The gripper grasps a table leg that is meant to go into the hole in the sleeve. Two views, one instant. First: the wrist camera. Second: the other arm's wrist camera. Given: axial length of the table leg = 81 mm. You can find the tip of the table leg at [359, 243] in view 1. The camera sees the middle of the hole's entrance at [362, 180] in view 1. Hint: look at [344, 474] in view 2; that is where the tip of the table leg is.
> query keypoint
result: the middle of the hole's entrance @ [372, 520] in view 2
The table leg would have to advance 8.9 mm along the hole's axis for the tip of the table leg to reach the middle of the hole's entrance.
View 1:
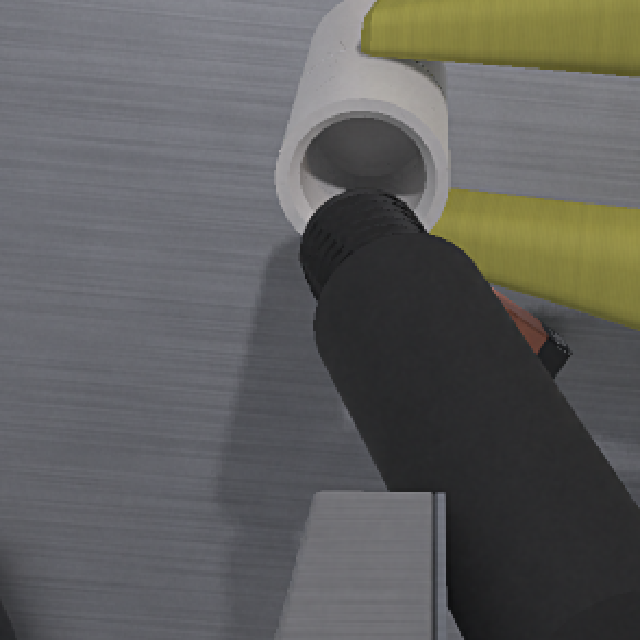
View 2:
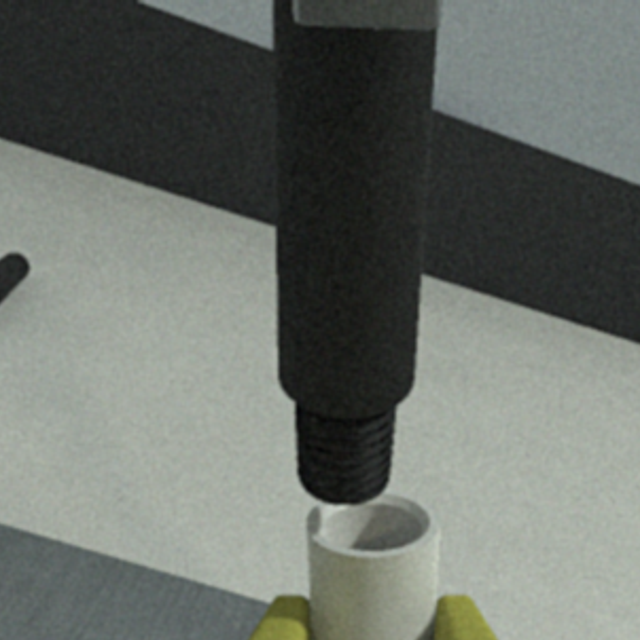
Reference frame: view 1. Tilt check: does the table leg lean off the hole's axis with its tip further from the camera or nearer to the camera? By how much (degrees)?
4° further
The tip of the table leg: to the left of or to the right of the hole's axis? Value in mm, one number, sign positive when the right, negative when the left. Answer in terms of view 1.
0.6
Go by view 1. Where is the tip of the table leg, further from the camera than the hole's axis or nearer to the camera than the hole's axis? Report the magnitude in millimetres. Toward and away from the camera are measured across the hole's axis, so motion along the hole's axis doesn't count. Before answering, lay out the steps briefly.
View 1: tip at [359, 243], hole at [362, 180]
View 2: tip at [344, 474], hole at [372, 520]
Let g be the gap along the axis, d the offset away from view 1's camera, and s the offset to the right in view 1
s ≈ 0.6 mm
In view 1 it looks 7.9 mm out along the axis: 0.4 g + 0.92 d = 7.9
In view 2 it looks 7.6 mm out along the axis: 0.86 g + 0.04 d - 0.51 s = 7.6
Solving: g = 9.0 mm, d = 4.7 mm
=> 4.7 mm further
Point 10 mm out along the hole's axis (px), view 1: [358, 212]
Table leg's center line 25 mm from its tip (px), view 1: [412, 333]
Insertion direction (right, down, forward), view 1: [-0.01, -0.31, 0.95]
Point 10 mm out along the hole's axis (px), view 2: [372, 468]
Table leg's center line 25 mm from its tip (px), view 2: [347, 350]
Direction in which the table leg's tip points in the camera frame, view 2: [-0.04, 0.69, 0.72]
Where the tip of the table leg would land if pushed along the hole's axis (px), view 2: [345, 520]
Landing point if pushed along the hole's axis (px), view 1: [362, 213]
